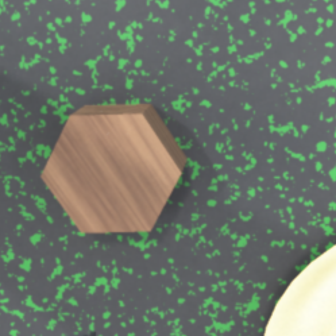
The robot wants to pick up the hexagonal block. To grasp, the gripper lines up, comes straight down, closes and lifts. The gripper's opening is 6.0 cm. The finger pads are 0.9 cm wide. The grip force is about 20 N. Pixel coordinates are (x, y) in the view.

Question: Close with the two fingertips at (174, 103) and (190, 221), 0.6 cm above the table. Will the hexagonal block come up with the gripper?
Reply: No.
